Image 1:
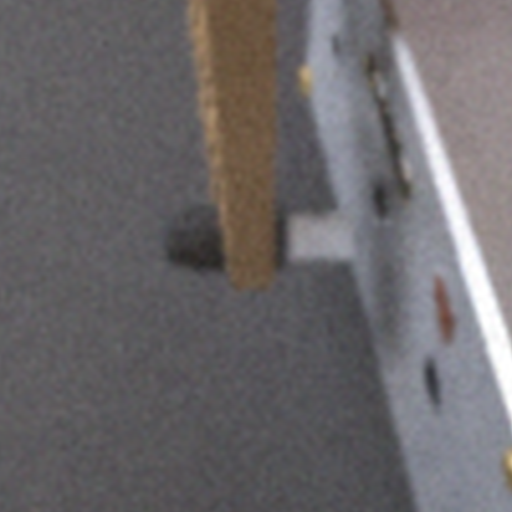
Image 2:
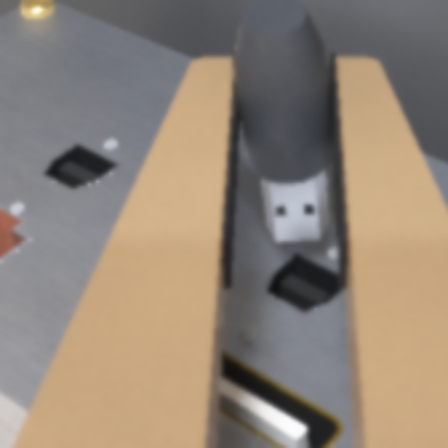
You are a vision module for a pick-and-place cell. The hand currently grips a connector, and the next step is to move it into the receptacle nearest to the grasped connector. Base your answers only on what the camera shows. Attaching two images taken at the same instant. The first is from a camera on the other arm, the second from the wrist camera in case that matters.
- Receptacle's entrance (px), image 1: (380, 200)
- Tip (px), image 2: (298, 221)
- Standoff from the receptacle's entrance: 0.61 cm
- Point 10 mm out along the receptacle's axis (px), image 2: (302, 225)
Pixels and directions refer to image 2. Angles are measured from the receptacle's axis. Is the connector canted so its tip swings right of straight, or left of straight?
Right
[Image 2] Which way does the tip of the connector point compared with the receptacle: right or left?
Right
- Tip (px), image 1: (349, 234)
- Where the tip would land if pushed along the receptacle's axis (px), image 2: (299, 256)
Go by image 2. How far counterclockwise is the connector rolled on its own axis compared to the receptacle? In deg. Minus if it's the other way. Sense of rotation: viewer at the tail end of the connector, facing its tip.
37.9
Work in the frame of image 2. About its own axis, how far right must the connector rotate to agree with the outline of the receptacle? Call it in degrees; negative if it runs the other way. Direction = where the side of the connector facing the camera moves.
-37.9
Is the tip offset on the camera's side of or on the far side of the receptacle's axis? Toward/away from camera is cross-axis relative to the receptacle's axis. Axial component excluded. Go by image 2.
Far side
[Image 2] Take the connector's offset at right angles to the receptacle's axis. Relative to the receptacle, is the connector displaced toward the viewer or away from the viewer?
Away from the viewer
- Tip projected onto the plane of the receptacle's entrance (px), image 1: (383, 230)
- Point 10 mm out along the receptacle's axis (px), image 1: (325, 206)
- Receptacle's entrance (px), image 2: (304, 284)
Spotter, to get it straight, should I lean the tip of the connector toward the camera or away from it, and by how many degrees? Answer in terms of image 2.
Toward the camera, 4.5°
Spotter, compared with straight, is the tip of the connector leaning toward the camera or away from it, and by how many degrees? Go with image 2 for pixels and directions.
Away from the camera, 4.5°
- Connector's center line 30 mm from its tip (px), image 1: (181, 238)
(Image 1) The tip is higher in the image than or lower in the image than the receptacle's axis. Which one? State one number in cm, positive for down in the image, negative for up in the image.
0.54
